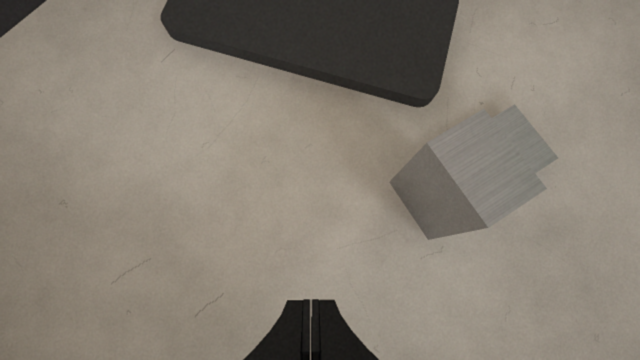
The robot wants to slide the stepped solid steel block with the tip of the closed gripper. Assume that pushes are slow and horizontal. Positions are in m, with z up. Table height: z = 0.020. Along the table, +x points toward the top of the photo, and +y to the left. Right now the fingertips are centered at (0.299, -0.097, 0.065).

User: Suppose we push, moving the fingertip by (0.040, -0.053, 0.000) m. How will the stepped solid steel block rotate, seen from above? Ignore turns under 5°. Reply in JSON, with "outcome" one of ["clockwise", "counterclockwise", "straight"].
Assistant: {"outcome": "straight"}
